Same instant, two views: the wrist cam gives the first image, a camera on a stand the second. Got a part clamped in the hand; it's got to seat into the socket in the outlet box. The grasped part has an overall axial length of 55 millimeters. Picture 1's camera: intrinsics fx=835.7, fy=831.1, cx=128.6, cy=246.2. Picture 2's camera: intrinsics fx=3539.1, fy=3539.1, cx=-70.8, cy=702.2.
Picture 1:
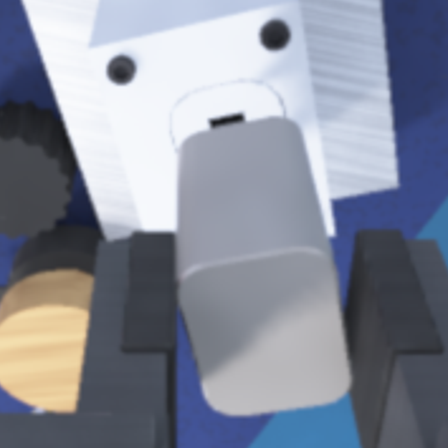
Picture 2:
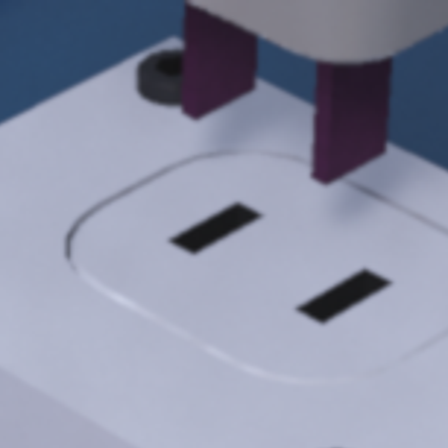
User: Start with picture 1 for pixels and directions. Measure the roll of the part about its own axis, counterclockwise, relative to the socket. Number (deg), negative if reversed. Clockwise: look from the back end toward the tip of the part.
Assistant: 0

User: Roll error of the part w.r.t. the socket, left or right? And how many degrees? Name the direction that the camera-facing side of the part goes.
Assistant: 0 degrees

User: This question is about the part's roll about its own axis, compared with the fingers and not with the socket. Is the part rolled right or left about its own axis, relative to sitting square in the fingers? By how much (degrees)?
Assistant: Left, 13 degrees

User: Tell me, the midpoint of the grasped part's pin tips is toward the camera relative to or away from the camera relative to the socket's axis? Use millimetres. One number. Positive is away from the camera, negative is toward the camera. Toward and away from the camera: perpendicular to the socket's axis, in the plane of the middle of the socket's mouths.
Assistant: -2.7

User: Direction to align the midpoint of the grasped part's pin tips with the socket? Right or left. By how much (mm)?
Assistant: Left, 2.3 mm

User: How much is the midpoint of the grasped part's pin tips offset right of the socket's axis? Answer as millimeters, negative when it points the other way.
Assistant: 2.3

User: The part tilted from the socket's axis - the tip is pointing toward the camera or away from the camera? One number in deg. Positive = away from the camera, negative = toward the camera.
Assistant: 0

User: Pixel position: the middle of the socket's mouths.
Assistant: [232, 147]

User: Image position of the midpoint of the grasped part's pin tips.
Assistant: [244, 154]

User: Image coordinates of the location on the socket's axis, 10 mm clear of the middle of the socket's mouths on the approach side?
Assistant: [235, 171]

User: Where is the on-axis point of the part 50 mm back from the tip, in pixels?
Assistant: [264, 317]

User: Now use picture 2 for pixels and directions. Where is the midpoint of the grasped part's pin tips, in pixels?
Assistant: [282, 137]

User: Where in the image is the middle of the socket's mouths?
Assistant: [279, 261]

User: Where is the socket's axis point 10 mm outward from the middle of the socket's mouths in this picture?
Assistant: [284, 142]

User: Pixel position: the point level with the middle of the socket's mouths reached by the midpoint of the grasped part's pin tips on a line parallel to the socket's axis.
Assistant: [278, 235]

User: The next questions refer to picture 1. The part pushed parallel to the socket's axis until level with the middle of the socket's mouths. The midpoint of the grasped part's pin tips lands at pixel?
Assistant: [242, 134]

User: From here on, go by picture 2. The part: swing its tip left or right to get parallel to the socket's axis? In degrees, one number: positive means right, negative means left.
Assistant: 0

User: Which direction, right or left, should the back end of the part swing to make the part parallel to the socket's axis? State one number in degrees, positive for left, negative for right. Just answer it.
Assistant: 0
